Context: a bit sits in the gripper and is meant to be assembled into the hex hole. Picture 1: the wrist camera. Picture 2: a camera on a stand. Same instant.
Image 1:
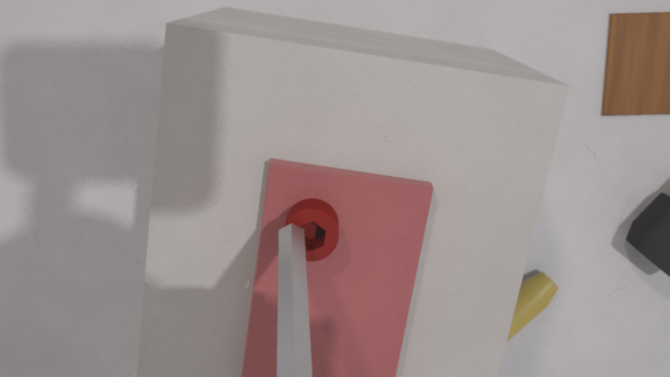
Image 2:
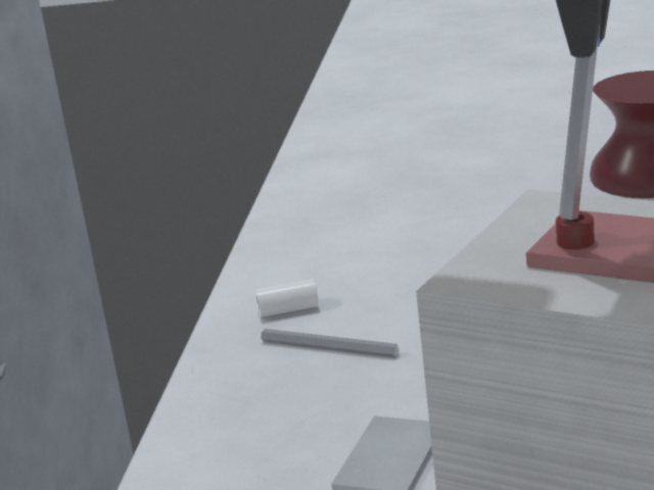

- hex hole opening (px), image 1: [310, 236]
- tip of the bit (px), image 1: [291, 235]
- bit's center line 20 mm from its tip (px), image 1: [292, 288]
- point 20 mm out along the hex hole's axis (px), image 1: [306, 275]
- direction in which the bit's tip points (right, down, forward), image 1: [-0.07, -0.41, 0.91]
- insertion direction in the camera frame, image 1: [0.00, -0.29, 0.96]
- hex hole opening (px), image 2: [574, 217]
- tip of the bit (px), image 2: [568, 217]
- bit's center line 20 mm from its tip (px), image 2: [575, 154]
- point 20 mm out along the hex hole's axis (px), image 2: [571, 156]
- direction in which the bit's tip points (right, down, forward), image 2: [-0.03, 0.92, 0.38]
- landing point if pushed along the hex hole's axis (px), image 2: [568, 222]
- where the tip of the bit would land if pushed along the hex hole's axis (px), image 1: [292, 232]

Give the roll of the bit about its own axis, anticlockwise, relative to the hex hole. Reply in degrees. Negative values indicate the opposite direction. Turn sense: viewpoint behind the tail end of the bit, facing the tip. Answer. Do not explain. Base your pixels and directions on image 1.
9

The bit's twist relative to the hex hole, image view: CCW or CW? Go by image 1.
CCW

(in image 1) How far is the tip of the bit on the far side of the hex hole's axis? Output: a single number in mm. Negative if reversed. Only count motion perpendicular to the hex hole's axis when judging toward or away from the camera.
-0.3

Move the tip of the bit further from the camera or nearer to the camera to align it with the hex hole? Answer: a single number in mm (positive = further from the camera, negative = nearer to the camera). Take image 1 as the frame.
0.3

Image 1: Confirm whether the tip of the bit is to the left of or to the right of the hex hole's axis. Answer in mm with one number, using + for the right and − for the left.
-3.9

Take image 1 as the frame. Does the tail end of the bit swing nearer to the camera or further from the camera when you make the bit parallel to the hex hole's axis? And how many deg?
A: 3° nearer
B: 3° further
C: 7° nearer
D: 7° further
C

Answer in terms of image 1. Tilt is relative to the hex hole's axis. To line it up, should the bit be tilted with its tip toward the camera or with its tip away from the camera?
Tilt it 7° with its tip away from the camera.

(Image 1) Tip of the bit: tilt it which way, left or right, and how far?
5° to the right

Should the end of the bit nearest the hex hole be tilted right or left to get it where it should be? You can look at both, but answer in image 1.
right

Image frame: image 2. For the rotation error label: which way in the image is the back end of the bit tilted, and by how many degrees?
Right, 8°

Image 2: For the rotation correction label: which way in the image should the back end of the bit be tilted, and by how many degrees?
Left, 8°
